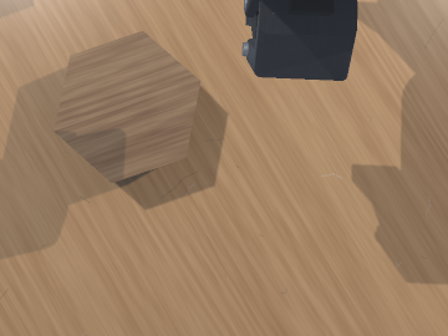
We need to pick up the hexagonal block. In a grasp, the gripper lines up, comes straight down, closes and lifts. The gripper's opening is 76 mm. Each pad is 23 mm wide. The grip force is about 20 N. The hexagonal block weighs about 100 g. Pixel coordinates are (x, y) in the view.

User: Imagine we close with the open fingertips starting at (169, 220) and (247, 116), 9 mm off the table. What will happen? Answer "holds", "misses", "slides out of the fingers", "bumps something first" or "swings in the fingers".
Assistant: misses
